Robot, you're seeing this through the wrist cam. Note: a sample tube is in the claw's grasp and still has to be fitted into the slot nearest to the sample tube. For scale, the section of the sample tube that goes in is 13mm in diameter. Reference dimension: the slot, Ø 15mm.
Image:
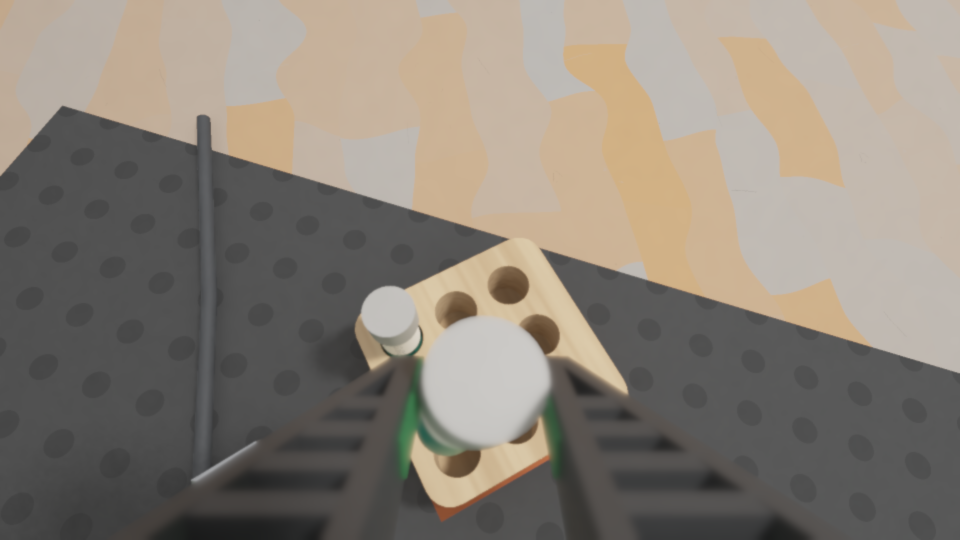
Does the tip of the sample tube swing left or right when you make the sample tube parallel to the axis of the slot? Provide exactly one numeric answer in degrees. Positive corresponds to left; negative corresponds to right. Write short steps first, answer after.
Tip at x=446, y=423
50 mm back along its center line: x=486, y=378
If it were straight, that would be at x=423, y=371
The difference has a component of 63.3 px right
At about 8.12 px/mm, that's 63.3 / 8.12 = 7.8 mm
Its rear end leans asin(7.8 / 50) = 9° that way, so its tip points left
So: -9
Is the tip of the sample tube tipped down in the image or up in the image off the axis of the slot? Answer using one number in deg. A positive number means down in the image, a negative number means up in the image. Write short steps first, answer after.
Tip at x=446, y=423
50 mm back along its center line: x=486, y=378
If it were straight, that would be at x=423, y=371
The difference has a component of 5.9 px down in the image
At about 8.11 px/mm, that's 5.9 / 8.11 = 0.7 mm
Its rear end leans asin(0.7 / 50) = 1° that way, so its tip points up in the image
So: -1
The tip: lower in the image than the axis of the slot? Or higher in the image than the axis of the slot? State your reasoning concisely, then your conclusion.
Tip at x=446, y=423, slot at x=457, y=452
Gap along the axis ≈ 58.8 mm
Pushed straight in, it lands at x=457, y=447
Its miss has a component of 4.7 px up in the image
Scale that way ≈ 3.36 px/mm
Offset = 4.7 / 3.36 = 1.4 mm
So: higher
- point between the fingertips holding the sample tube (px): x=480, y=371
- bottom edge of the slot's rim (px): x=456, y=478
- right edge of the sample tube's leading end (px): x=473, y=424
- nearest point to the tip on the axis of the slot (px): x=446, y=430
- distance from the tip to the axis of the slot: 1.4 mm
